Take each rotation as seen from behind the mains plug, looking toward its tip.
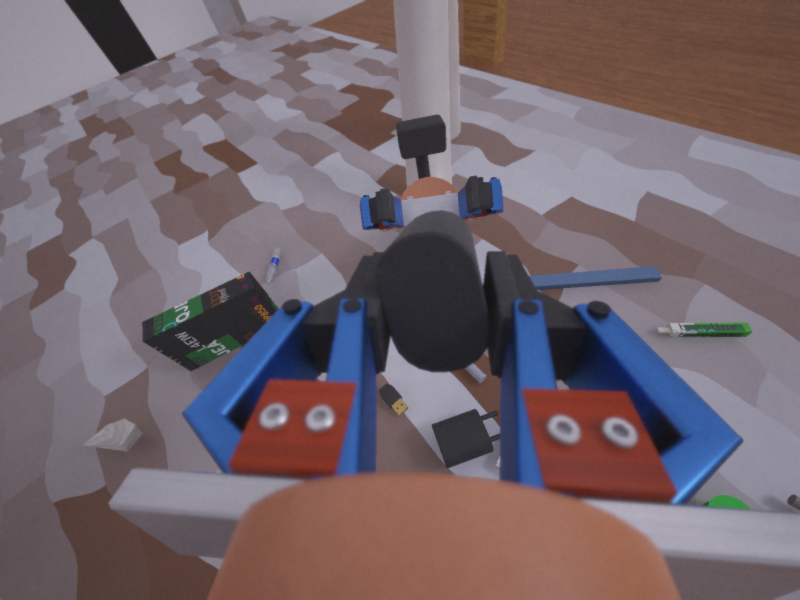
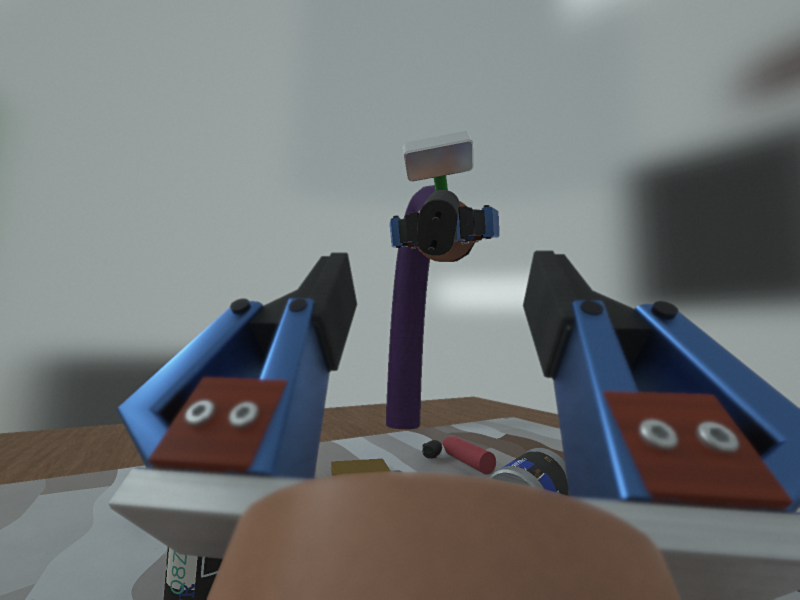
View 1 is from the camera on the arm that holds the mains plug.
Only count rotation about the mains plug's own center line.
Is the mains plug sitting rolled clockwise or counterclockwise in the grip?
Counterclockwise
